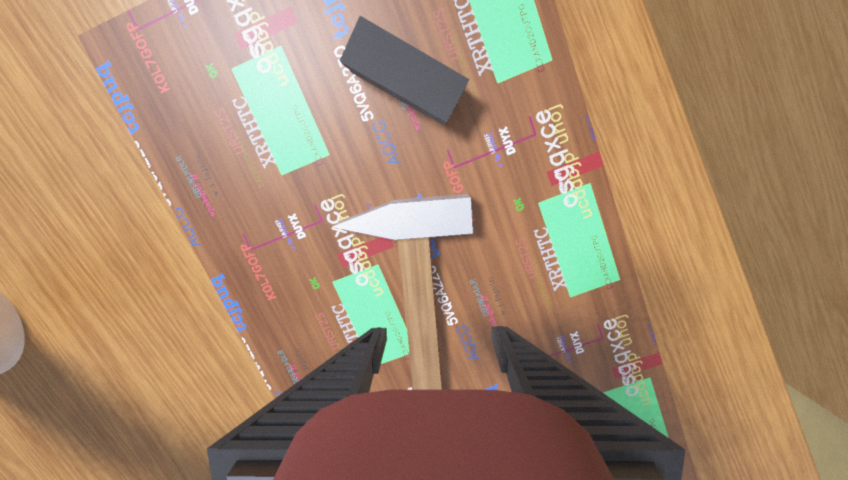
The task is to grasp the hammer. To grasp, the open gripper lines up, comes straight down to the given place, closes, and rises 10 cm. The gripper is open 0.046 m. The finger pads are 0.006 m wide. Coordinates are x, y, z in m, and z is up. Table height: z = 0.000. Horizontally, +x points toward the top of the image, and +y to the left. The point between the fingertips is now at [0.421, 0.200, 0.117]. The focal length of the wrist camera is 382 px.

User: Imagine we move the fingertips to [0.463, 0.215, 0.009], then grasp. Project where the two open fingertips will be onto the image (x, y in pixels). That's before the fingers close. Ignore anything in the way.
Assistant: [384, 206] and [450, 205]

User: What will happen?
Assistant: A finger hits the hammer on the way in.
